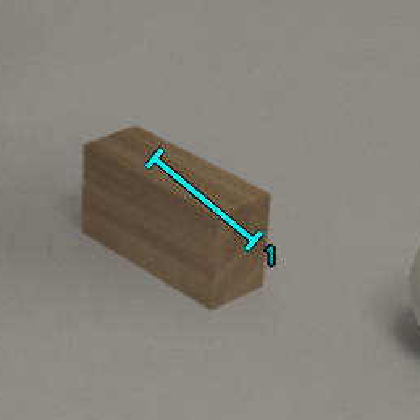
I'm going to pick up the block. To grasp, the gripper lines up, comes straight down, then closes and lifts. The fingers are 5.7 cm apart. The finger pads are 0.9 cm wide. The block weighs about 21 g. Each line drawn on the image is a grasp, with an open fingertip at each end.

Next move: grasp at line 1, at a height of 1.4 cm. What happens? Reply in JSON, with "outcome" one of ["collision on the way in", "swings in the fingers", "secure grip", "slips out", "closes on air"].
{"outcome": "collision on the way in"}
